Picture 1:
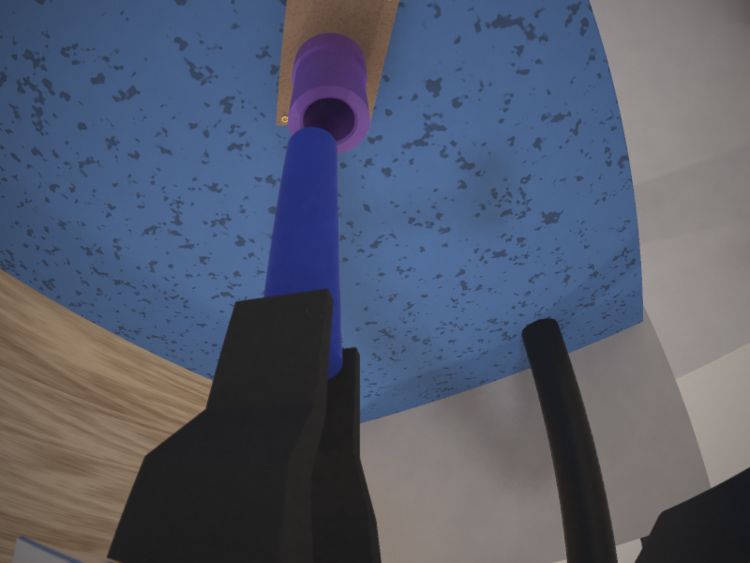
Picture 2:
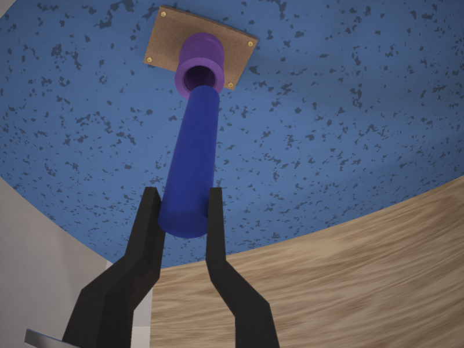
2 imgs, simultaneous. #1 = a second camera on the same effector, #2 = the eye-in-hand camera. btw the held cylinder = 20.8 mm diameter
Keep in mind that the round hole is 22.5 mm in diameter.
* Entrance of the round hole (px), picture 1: (328, 122)
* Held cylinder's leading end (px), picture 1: (312, 149)
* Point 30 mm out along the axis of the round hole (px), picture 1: (328, 162)
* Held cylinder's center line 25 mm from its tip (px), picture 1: (309, 183)
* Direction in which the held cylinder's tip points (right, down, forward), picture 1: [-0.08, -0.75, 0.66]
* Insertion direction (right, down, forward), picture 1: [-0.08, -0.79, 0.61]
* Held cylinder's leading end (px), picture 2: (204, 99)
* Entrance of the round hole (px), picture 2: (199, 80)
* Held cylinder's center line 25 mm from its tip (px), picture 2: (200, 118)
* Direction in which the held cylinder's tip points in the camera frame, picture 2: [0.00, -0.71, 0.71]
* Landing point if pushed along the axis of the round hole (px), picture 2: (204, 90)
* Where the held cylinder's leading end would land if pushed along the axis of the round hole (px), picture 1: (313, 132)
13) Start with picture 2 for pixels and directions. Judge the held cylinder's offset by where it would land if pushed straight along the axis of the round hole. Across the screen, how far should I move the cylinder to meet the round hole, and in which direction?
4.2 mm to the left
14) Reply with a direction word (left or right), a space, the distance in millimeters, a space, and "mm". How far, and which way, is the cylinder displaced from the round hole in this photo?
right 4.2 mm
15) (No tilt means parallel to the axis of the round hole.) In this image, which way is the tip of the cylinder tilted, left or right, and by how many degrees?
Right, 4.0 degrees
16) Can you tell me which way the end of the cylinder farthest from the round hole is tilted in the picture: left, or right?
Left
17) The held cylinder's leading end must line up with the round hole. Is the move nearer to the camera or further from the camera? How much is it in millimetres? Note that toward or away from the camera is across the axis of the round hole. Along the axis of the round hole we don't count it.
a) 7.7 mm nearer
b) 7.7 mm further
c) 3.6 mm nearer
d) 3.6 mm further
a
